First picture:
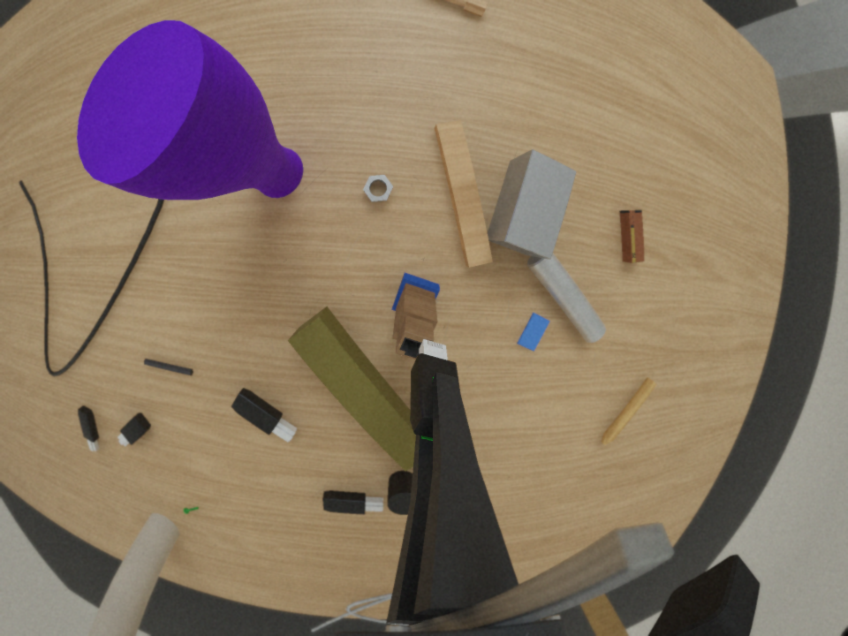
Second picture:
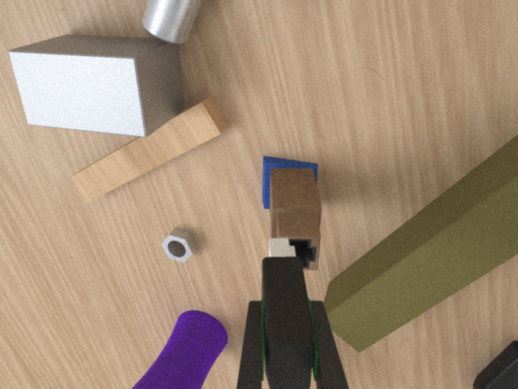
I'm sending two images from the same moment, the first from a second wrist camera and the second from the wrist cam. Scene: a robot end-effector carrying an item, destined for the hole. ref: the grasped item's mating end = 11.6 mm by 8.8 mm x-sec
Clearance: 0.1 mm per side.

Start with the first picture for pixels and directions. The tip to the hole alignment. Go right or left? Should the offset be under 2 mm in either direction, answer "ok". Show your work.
Tip at (432, 347), hole at (414, 347)
Gap along the axis ≈ 7.5 mm
Pushed straight in, it lands at (431, 338)
Its miss has a component of 17.6 px right
Scale that way ≈ 1.95 px/mm
Offset = 17.6 / 1.95 = 9.0 mm
Answer: left
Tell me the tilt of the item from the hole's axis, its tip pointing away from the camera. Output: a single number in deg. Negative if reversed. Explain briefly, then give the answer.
Tip at (432, 347)
10 mm back along its center line: (433, 360)
If it were straight, that would be at (433, 359)
The difference has a component of 0.5 px away from the camera
At about 1.69 px/mm, that's 0.5 / 1.69 = 0.3 mm
Its rear end leans asin(0.3 / 10) = 2° that way, so its tip points toward the camera
Answer: -2
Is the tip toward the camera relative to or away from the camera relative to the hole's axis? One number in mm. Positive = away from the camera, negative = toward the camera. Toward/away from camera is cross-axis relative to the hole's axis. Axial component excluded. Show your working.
The first picture: tip at (432, 347), hole at (414, 347)
The second picture: tip at (278, 251), hole at (298, 253)
Let g be the gap along the axis, d the offset away from the first picture's camera, and s the offset to the right in the first picture
s ≈ 9.1 mm
In the first picture it looks -0.2 mm out along the axis: 0.58 g + 0.81 d - 0.04 s = -0.2
In the second picture it looks -1.6 mm out along the axis: 0.6 g - 0.18 d - 0.78 s = -1.6
Solving: g = 7.6 mm, d = -5.2 mm
Answer: -5.2
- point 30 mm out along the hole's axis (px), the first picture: (413, 386)
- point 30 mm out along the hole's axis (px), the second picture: (306, 310)
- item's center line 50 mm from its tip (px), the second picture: (290, 365)
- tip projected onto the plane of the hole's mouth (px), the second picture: (277, 239)
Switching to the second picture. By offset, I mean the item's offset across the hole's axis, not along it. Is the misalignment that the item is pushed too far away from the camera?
No
